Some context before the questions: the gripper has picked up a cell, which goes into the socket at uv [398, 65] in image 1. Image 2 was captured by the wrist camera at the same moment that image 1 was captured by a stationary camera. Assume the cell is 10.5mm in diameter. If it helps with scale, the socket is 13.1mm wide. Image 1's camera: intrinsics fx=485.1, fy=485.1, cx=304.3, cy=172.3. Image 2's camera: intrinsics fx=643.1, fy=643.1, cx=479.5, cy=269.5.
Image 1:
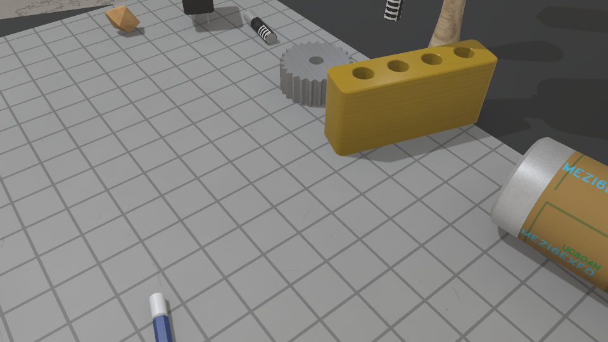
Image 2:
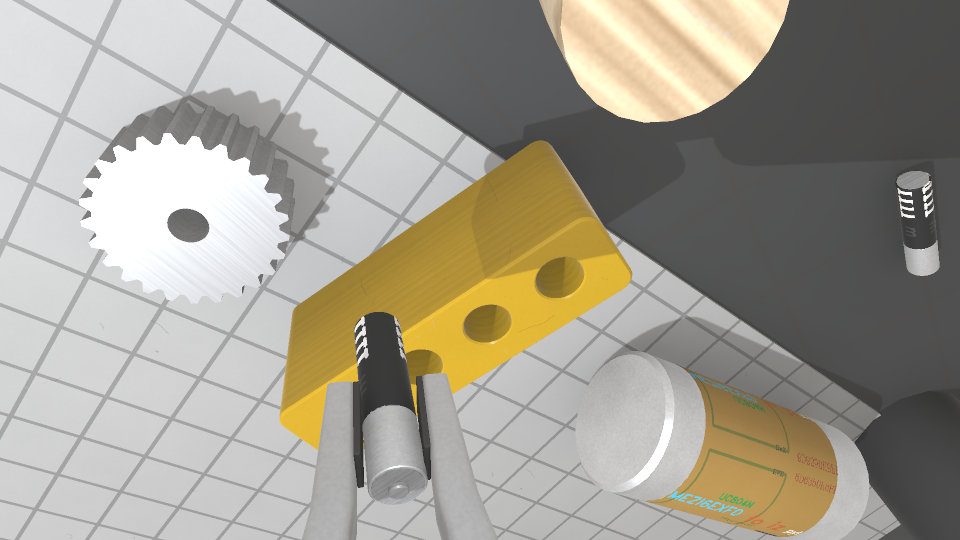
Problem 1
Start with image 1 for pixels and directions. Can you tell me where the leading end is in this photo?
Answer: [391, 17]

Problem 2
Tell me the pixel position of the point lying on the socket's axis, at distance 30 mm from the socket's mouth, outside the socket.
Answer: [406, 18]

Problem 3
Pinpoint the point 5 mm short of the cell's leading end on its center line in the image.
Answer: [393, 9]

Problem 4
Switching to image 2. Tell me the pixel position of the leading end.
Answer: [377, 328]

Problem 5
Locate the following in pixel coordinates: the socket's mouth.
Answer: [419, 368]

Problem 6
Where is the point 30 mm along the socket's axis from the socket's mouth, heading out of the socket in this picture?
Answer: [430, 454]

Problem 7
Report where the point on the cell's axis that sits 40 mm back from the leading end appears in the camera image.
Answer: [395, 468]

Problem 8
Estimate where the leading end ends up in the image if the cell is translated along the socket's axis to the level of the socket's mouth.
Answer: [375, 289]

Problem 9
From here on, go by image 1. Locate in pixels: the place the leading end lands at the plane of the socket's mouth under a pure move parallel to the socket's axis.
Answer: [388, 39]

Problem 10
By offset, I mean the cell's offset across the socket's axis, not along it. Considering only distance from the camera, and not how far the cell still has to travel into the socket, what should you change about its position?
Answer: Move it closer to the camera

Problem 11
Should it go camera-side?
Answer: Yes.

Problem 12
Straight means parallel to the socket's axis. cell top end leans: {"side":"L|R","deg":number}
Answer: {"side":"R","deg":3.0}

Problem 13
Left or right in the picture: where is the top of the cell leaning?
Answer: Right

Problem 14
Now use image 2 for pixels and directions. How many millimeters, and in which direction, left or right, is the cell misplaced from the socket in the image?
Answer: 10 mm, left

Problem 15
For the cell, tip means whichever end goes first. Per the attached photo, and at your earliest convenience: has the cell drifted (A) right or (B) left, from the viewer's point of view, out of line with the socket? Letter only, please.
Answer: B
